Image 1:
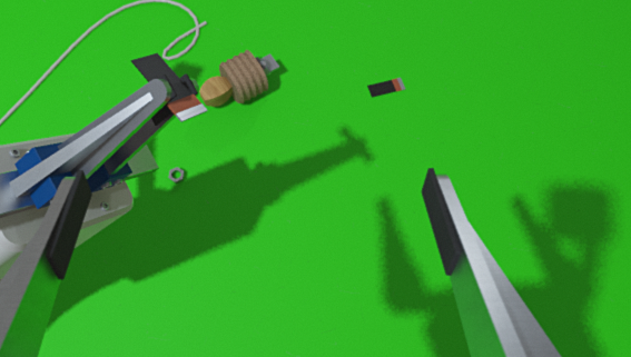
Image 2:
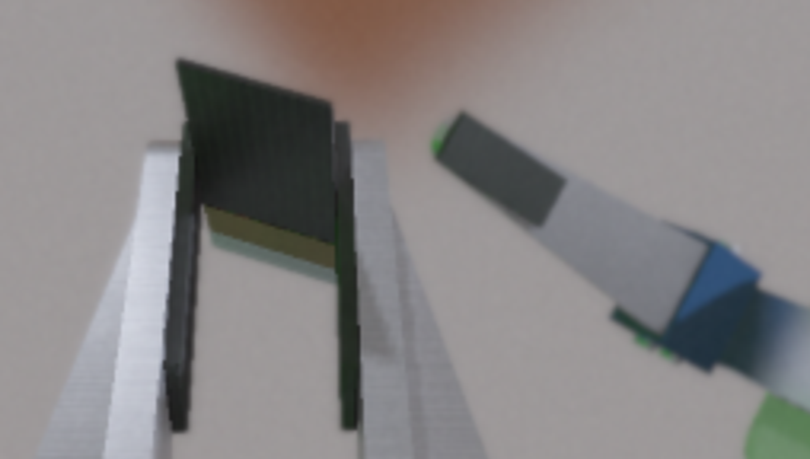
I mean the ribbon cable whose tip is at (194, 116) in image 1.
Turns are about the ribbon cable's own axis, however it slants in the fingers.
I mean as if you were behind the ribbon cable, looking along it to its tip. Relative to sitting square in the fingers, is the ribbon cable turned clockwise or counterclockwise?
clockwise

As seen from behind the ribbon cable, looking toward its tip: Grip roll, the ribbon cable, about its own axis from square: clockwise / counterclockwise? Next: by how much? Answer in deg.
clockwise, 20 deg

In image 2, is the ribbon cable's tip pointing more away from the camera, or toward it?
away
